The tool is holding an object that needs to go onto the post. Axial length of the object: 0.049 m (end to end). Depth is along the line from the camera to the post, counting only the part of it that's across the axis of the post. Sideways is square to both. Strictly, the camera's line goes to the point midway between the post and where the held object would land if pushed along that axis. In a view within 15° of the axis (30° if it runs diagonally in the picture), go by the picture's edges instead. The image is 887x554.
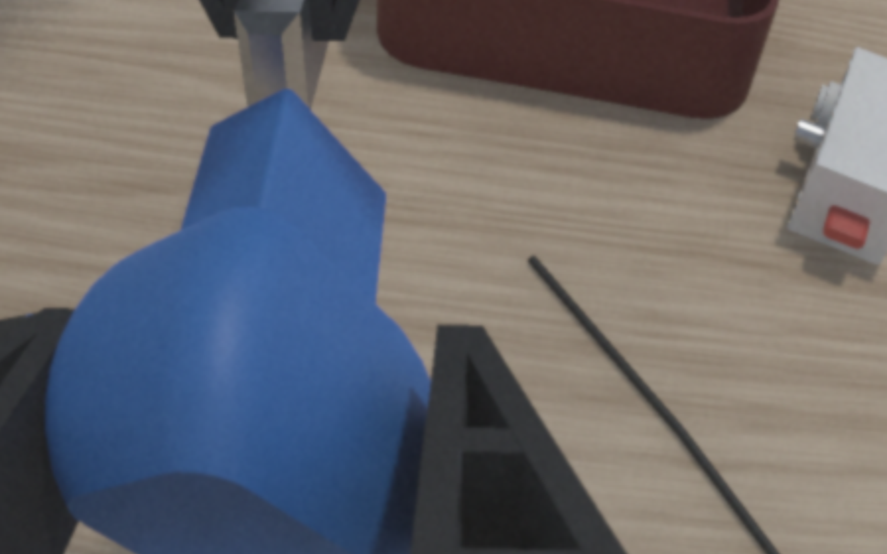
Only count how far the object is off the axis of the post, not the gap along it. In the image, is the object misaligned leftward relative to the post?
No
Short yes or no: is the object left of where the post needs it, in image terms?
No
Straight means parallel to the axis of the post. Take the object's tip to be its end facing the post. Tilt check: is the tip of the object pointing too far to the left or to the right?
left
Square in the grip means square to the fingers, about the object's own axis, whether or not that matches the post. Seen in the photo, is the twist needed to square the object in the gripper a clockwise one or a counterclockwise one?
It's a clockwise twist.
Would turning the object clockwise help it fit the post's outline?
Yes.
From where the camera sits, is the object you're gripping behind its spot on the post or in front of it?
Behind
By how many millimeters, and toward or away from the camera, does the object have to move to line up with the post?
4 mm toward the camera.
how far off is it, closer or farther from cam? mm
farther, 4 mm
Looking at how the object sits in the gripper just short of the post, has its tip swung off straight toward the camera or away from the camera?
Its tip has swung 2° toward the camera.
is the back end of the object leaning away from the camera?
yes
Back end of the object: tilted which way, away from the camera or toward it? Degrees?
Away from the camera, 2°
